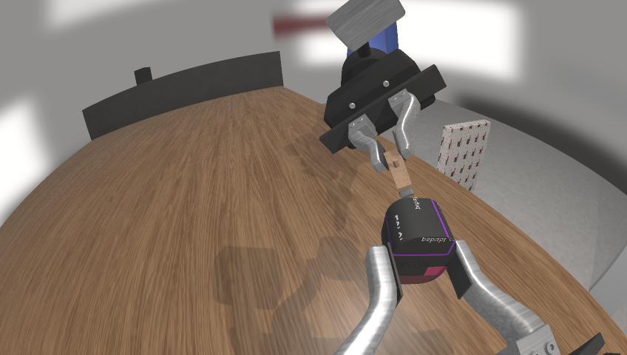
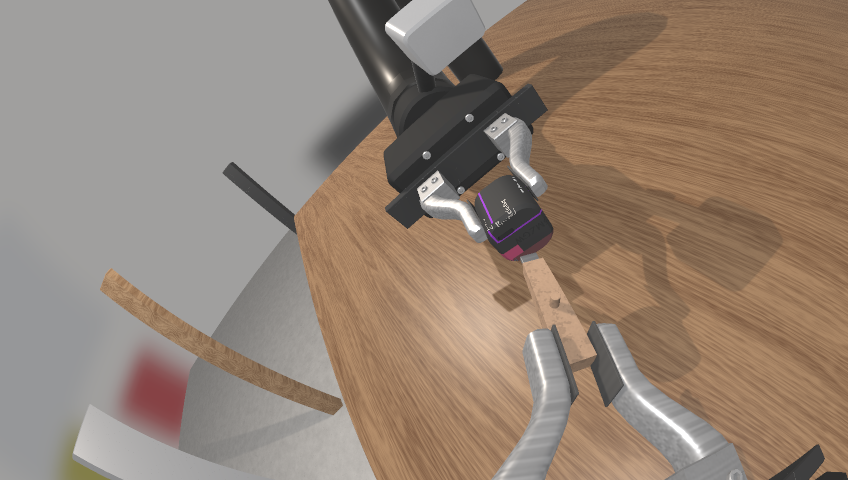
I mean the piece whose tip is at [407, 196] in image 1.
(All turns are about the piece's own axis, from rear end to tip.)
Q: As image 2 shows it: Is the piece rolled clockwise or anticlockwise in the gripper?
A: anticlockwise
